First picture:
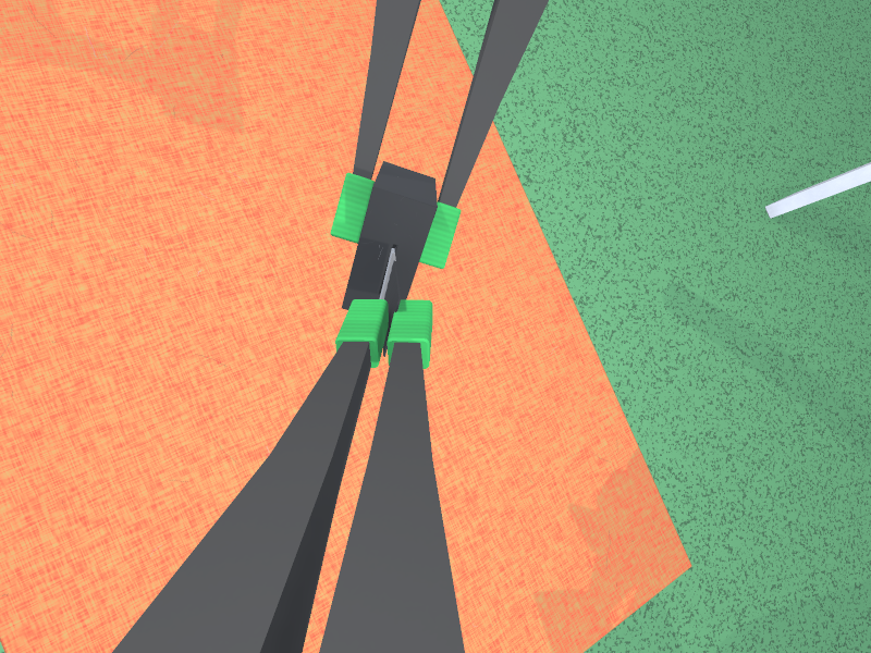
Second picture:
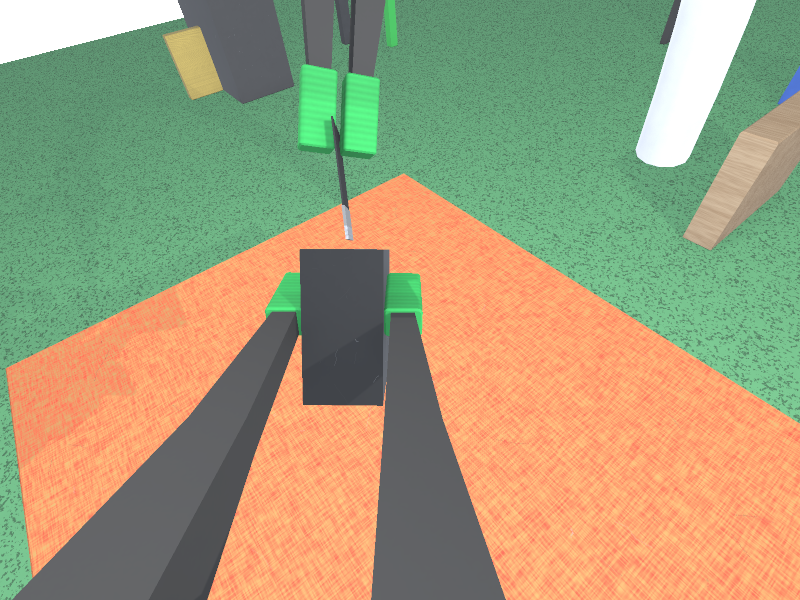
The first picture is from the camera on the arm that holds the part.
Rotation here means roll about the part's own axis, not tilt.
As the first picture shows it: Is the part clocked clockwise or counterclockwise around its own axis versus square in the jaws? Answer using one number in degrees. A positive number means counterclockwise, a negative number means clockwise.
-16
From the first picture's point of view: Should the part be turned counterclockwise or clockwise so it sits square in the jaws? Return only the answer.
counterclockwise
